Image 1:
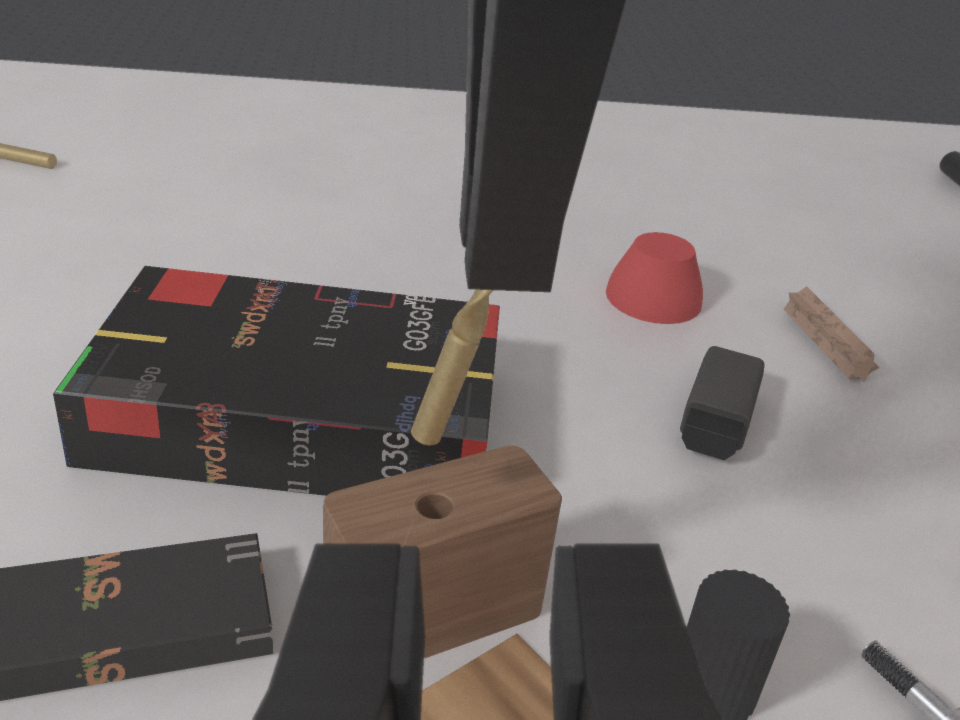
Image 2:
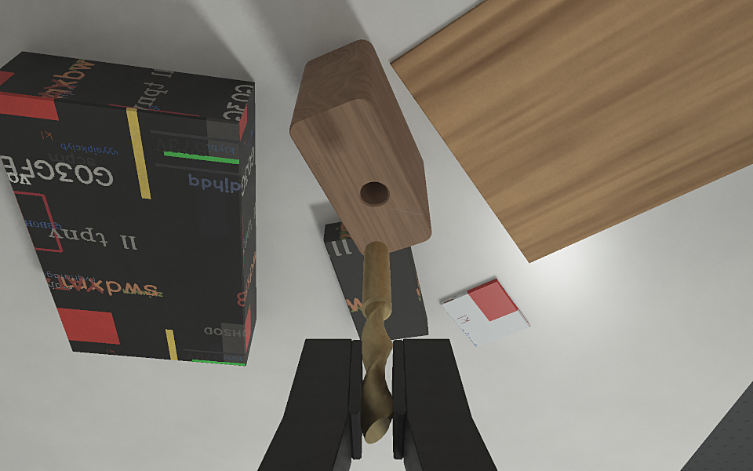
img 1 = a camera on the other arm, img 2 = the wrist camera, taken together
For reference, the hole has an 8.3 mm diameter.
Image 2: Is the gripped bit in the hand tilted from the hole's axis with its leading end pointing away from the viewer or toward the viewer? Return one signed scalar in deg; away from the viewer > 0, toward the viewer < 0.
13.8

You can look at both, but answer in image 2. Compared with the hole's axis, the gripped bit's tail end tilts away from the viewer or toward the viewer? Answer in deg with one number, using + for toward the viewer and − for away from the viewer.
13.8

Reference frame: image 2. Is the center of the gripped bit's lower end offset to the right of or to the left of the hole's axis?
right

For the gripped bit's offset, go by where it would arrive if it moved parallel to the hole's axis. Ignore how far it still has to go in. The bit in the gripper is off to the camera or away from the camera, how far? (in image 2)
Away from the camera, 3.6 mm.
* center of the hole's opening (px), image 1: (435, 505)
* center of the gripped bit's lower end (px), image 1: (424, 437)
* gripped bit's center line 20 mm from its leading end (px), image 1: (453, 364)
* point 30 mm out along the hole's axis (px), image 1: (444, 400)
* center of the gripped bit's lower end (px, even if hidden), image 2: (376, 251)
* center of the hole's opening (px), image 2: (374, 194)
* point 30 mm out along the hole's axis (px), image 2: (373, 266)
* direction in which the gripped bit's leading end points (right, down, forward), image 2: [0.00, -0.46, 0.89]
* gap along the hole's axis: 20.6 mm
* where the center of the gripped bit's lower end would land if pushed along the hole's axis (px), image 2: (376, 204)
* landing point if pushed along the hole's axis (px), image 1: (419, 507)
